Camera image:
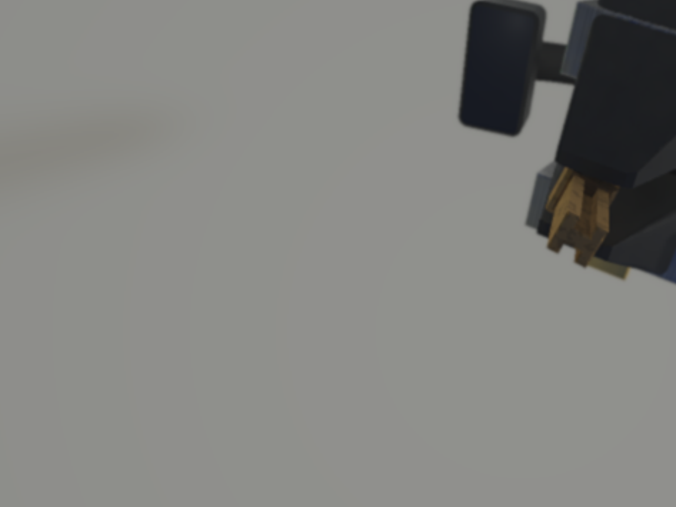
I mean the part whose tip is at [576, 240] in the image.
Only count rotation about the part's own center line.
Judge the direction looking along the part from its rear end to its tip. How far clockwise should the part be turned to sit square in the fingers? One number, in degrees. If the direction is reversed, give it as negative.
14

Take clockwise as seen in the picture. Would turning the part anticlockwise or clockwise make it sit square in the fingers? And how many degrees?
anticlockwise, 14°
